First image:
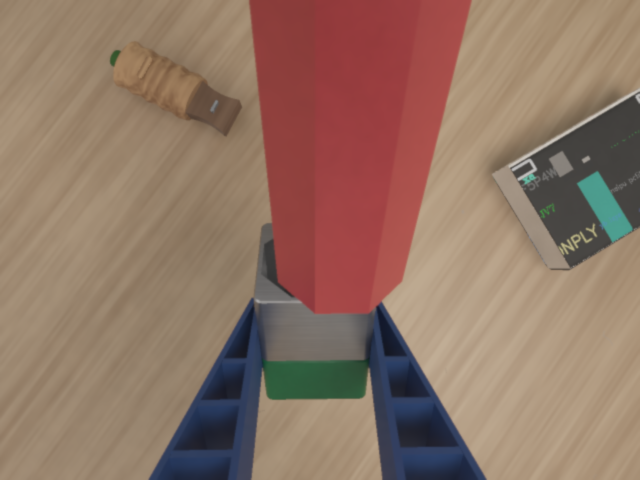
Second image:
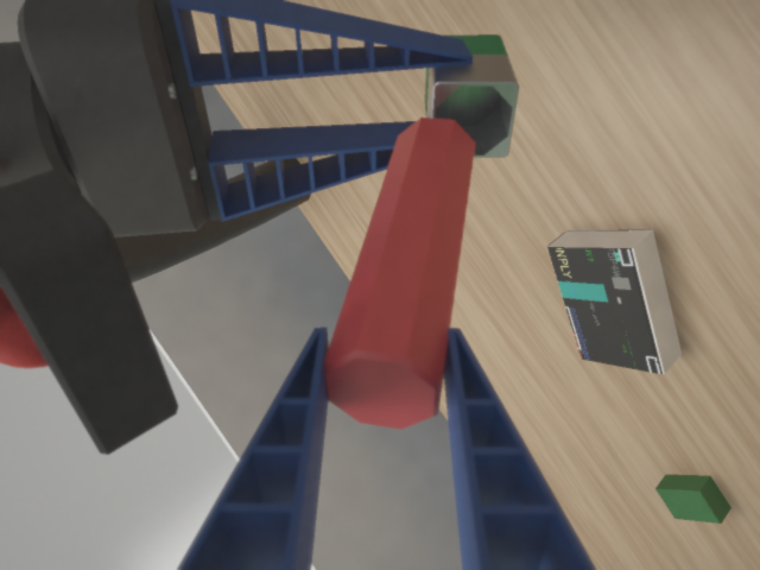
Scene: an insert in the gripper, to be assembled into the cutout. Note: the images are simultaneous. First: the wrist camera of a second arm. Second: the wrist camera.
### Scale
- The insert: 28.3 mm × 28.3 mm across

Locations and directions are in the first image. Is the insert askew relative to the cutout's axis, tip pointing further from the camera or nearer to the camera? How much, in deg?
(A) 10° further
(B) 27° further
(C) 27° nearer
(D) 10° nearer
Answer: A
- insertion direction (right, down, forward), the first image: [0.00, 0.75, 0.67]

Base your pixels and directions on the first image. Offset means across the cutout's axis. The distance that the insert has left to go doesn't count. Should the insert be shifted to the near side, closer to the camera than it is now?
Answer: No

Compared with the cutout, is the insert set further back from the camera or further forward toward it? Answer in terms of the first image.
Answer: Further forward
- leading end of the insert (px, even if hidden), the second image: [435, 151]

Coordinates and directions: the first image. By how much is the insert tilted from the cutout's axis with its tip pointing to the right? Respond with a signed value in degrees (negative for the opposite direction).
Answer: -1
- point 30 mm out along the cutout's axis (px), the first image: [314, 165]
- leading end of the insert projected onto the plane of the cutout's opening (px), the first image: [337, 297]
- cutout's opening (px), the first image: [314, 258]
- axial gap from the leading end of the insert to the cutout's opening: 12 mm
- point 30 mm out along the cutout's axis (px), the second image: [481, 164]
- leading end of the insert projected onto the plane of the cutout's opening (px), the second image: [434, 135]
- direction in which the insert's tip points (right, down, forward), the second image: [0.19, -0.68, 0.71]
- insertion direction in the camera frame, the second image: [0.01, -0.68, 0.73]
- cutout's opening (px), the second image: [472, 122]
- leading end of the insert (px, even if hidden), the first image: [339, 263]
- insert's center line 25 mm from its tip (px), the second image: [427, 189]
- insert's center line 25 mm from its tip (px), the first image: [343, 190]

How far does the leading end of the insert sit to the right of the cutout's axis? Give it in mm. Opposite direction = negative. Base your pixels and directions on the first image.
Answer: 6

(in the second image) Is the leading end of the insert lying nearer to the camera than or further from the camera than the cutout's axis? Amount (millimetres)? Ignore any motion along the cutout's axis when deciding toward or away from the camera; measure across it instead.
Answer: 2 mm further

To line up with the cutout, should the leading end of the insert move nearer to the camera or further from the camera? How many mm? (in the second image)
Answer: 2 mm nearer
